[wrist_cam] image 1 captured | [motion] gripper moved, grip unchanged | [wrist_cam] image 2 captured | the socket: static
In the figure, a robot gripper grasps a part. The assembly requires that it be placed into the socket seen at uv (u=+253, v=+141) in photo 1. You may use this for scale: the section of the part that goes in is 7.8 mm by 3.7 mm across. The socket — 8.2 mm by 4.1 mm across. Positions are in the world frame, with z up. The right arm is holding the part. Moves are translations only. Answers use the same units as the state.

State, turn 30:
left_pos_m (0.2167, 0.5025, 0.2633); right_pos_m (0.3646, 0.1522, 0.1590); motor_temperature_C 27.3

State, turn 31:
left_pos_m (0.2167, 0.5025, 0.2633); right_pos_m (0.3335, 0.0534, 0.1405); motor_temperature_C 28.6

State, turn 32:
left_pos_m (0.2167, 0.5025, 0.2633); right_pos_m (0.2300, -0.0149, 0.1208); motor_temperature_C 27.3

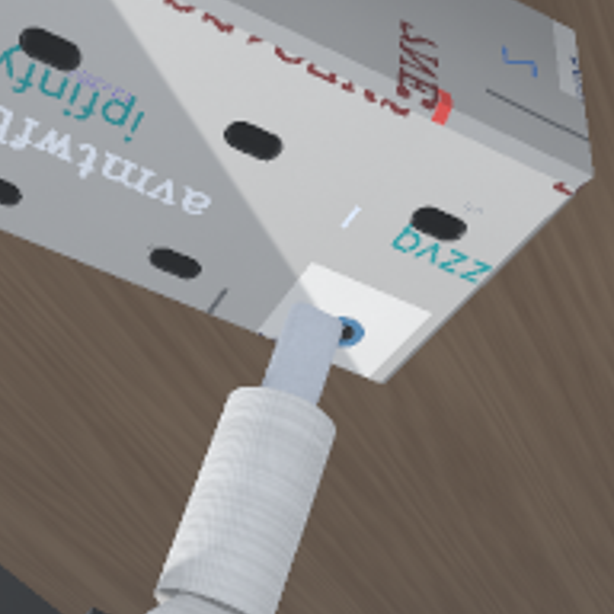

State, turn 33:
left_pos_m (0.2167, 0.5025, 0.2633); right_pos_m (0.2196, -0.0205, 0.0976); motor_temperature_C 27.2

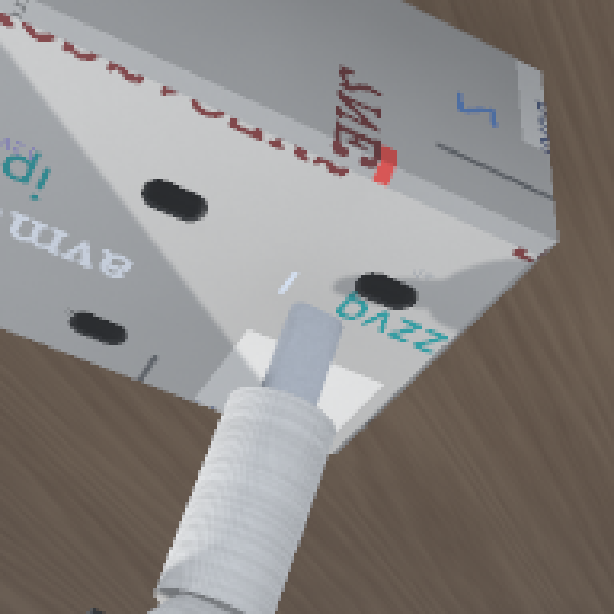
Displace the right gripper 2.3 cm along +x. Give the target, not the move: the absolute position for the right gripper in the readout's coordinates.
(0.2426, -0.0205, 0.0976)
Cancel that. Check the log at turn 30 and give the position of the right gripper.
(0.3646, 0.1522, 0.1590)
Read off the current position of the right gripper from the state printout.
(0.2196, -0.0205, 0.0976)
